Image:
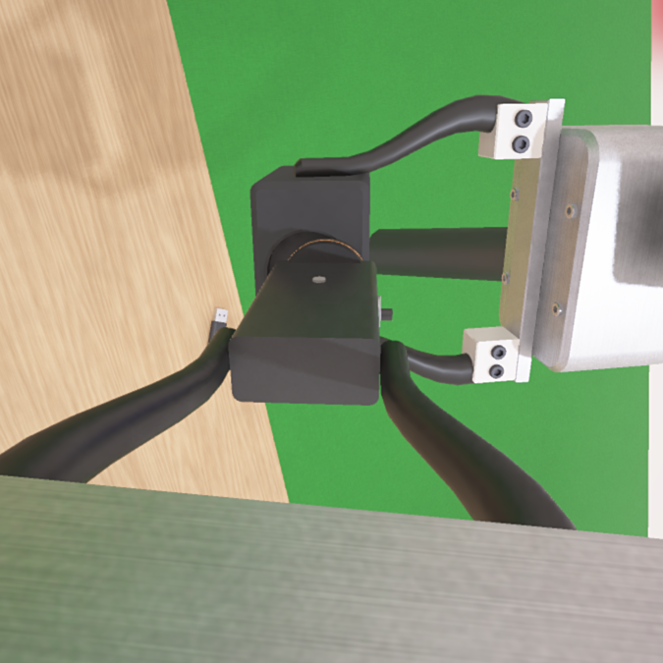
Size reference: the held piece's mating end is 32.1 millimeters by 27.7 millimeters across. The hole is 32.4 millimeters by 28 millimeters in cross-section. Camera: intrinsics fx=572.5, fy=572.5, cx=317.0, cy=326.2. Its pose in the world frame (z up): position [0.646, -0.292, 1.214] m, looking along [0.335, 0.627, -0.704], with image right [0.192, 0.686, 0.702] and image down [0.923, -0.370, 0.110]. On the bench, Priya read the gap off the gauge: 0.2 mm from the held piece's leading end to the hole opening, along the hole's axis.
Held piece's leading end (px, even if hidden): [326, 278]
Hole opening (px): [308, 274]
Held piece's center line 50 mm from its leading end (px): [312, 335]
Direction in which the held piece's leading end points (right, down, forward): [0.08, -0.36, 0.93]
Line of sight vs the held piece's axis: 17°
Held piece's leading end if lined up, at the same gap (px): [308, 274]
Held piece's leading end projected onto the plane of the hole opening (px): [326, 278]
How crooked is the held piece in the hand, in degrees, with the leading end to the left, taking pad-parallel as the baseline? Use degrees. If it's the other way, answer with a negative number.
0
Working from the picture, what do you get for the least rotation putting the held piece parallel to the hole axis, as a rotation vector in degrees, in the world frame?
[0, 0, 0]
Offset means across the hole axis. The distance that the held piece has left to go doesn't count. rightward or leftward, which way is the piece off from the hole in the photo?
rightward
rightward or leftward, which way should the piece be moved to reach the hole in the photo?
leftward
